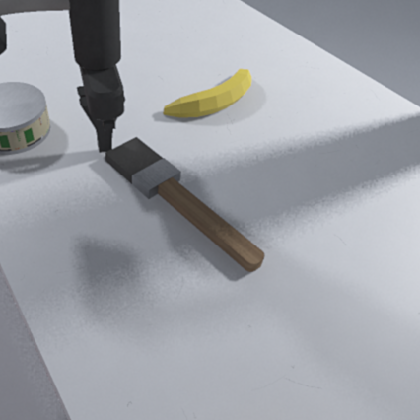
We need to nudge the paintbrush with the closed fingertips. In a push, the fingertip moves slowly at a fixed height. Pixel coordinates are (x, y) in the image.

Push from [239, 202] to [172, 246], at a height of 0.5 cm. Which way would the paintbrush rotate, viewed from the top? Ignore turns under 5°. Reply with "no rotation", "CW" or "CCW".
CW
